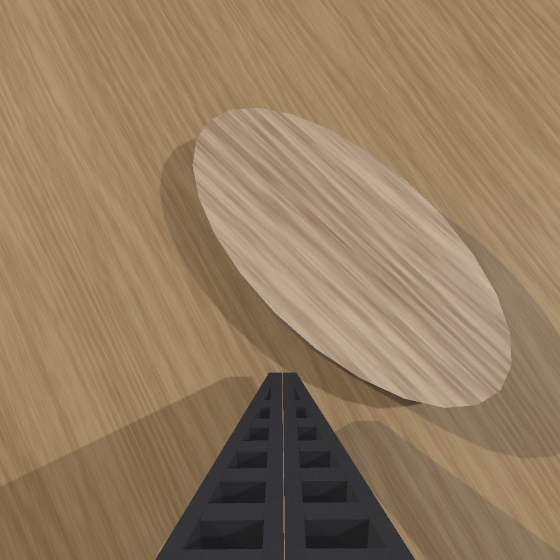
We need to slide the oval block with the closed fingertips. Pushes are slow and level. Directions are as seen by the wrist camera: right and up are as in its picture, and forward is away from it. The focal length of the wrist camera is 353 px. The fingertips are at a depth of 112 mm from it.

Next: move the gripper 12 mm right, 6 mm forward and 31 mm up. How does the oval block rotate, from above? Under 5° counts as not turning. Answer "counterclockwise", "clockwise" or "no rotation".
no rotation
